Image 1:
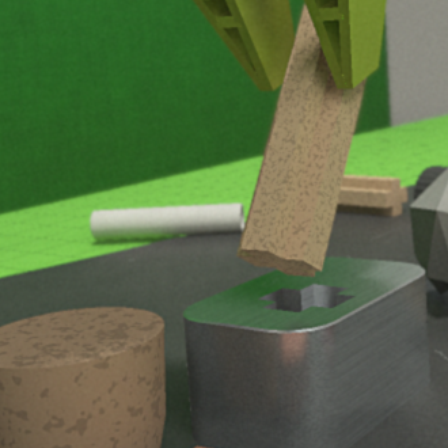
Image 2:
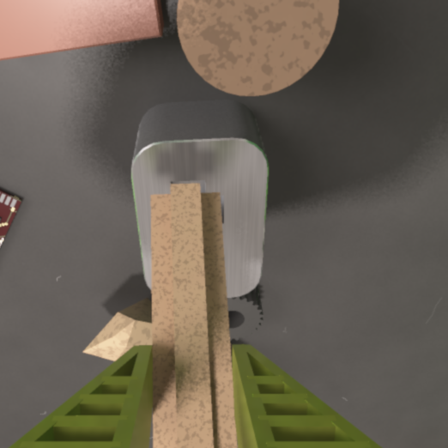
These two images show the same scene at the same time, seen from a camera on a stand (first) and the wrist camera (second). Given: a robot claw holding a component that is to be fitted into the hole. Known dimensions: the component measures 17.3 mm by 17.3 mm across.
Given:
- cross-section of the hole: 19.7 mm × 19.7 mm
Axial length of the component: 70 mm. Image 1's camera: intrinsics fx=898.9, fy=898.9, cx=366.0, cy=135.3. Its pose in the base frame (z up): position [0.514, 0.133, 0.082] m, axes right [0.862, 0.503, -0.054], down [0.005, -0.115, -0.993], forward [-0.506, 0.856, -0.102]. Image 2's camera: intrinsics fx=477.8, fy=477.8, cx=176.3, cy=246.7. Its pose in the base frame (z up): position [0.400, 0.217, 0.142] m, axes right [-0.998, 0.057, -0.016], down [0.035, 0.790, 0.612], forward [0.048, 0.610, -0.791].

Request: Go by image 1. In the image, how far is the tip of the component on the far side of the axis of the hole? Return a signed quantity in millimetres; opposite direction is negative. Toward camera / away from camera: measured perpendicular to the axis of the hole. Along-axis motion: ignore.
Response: -8.7
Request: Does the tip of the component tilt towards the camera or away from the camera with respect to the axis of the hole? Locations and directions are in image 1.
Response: towards
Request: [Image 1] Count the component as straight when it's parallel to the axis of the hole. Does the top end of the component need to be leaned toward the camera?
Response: Yes
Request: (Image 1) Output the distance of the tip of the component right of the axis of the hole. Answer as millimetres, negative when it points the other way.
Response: -5.5
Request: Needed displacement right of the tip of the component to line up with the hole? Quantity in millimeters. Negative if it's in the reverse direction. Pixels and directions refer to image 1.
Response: 5.5
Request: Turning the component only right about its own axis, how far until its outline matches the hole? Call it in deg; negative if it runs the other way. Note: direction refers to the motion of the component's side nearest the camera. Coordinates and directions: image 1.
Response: 2
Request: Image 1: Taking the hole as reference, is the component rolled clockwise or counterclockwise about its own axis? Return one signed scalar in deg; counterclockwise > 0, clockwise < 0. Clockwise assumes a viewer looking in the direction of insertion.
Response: -2
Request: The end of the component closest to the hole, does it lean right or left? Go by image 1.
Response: It leans left.
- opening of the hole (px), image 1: (306, 297)
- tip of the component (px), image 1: (278, 263)
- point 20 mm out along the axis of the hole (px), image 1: (300, 208)
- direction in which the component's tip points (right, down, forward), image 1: [-0.21, 0.91, -0.37]
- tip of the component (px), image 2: (185, 199)
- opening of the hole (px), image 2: (189, 211)
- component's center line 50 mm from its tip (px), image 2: (193, 405)
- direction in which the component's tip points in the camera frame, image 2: [-0.03, -0.93, 0.35]
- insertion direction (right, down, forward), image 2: [0.02, -0.61, 0.79]
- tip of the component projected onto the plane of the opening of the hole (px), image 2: (185, 179)
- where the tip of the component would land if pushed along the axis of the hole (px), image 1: (281, 311)
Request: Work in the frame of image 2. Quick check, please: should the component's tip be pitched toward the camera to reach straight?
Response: No
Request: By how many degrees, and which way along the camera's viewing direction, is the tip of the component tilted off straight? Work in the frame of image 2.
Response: 32° toward the camera
